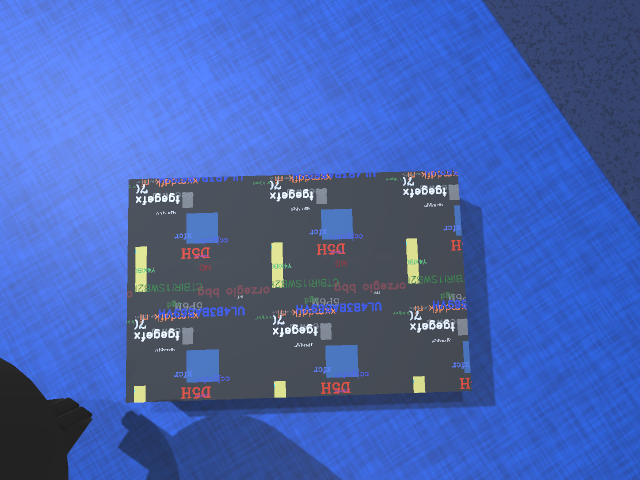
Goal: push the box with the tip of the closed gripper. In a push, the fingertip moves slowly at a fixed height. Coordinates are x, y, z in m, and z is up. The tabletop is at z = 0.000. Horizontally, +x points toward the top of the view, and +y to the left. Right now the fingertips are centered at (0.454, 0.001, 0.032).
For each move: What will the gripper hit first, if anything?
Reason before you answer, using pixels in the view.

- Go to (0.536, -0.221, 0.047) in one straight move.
Path of the gripper's tip: (75, 412) to (567, 230)
Height above the table: 0.032 m to 0.047 m
After 0.018 m, a finger hits the box at (127, 401).
Answer: The box
